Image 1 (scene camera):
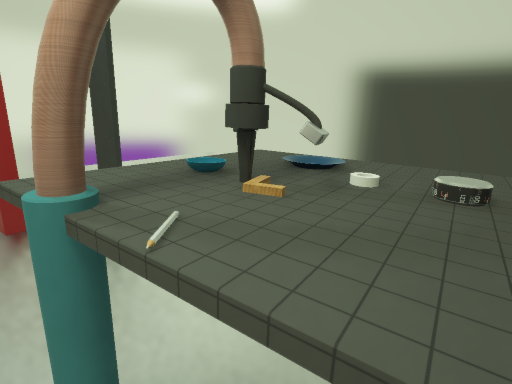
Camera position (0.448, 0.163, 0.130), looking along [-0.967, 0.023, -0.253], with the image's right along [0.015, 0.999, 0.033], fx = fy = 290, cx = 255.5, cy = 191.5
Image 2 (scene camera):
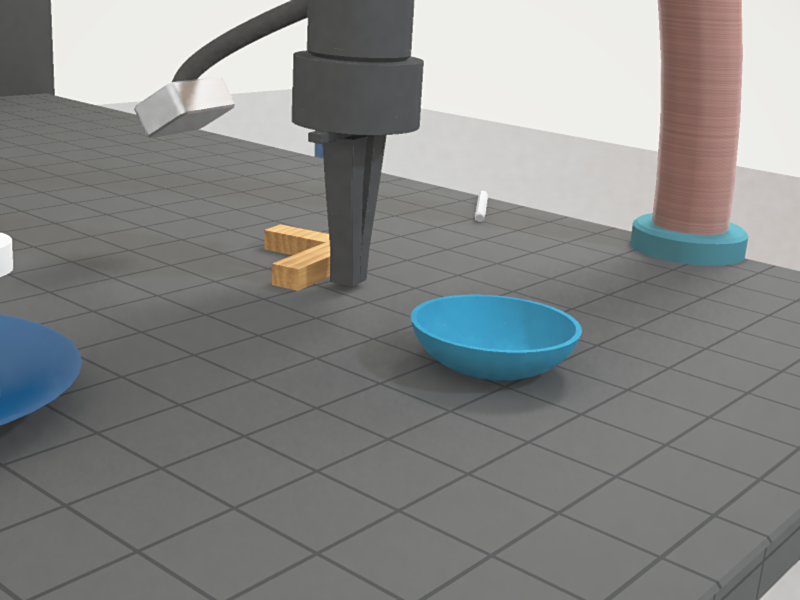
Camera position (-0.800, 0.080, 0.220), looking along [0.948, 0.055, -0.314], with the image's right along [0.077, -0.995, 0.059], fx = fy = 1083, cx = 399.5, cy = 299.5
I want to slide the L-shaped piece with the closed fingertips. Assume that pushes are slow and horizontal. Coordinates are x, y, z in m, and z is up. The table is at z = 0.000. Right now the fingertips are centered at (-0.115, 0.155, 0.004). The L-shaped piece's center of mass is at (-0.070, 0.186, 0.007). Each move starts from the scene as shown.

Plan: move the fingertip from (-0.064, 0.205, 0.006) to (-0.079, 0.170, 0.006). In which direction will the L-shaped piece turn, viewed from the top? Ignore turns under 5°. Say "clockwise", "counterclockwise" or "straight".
straight

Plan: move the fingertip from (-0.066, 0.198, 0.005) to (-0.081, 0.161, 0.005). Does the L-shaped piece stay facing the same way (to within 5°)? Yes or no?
Yes

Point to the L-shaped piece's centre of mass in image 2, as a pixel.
(313, 254)

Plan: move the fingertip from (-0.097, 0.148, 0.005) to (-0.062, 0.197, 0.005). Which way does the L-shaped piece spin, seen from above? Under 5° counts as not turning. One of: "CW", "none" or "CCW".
none

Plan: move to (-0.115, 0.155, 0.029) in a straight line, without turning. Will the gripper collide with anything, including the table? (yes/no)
no

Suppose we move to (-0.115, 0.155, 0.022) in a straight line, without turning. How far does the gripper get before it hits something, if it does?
All the way

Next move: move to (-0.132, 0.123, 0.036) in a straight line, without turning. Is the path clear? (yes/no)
yes

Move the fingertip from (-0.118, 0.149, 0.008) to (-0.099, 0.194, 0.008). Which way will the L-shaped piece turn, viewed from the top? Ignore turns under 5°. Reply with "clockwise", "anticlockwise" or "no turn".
clockwise

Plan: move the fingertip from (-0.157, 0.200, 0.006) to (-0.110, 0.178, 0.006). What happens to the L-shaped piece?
It slides, and turns counterclockwise by about 10° (seen from above).

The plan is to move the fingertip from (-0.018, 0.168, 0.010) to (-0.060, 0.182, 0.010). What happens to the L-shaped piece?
It slides along with almost no turn.
